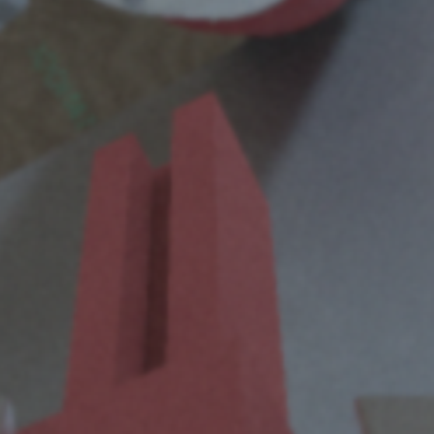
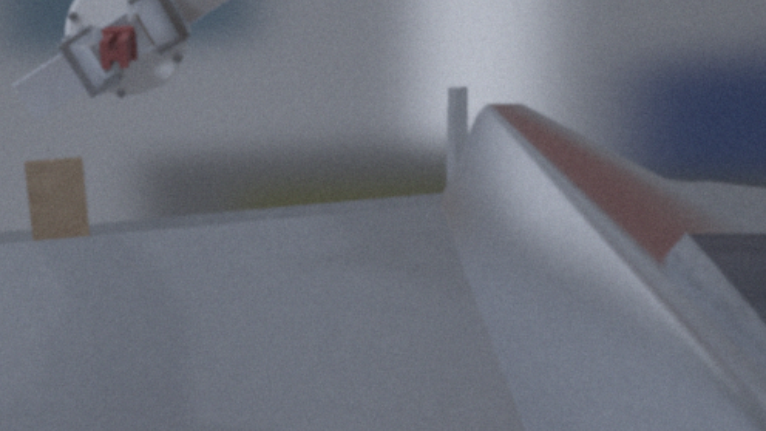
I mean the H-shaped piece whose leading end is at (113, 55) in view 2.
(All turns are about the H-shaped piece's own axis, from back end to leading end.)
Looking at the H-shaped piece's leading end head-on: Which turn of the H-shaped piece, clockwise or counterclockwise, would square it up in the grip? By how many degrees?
Counterclockwise, 27 degrees
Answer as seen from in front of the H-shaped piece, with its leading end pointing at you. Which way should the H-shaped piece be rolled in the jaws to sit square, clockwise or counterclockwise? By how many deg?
Counterclockwise, 27 degrees
